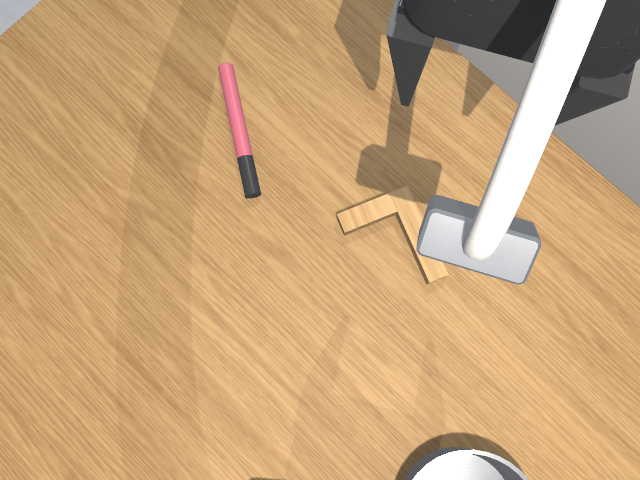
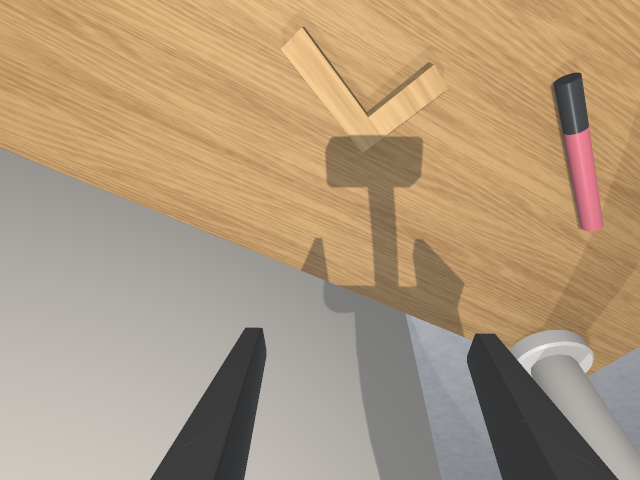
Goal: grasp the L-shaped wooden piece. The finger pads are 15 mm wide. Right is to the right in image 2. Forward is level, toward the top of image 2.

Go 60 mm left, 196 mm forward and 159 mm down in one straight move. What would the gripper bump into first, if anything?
Nothing
